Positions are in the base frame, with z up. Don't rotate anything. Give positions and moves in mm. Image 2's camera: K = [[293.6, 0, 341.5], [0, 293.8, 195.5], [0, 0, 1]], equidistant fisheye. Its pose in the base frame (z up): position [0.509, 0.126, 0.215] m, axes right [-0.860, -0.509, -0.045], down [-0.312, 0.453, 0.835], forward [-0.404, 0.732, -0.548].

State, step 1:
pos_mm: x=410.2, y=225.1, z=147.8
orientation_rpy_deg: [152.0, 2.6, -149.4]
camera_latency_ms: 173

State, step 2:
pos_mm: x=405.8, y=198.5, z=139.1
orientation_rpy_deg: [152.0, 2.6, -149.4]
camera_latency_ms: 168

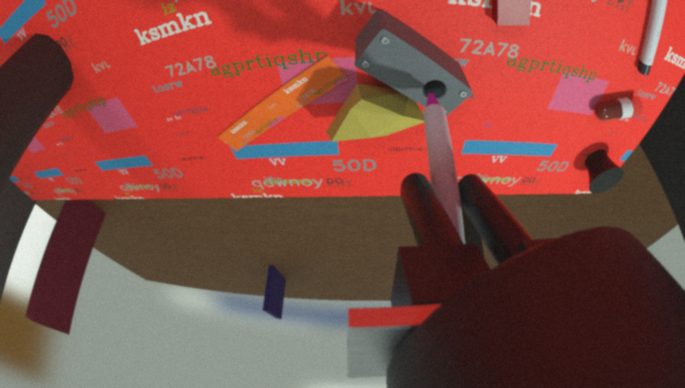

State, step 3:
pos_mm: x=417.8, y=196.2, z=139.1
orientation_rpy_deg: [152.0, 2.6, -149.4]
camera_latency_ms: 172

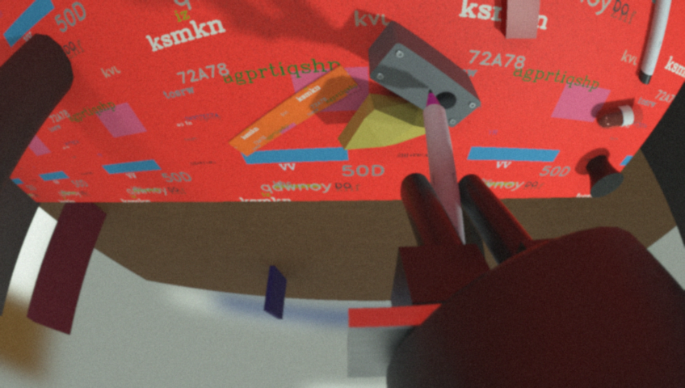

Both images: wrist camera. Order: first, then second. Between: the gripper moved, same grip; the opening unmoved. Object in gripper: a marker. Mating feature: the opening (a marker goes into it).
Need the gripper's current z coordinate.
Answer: 139.1 mm
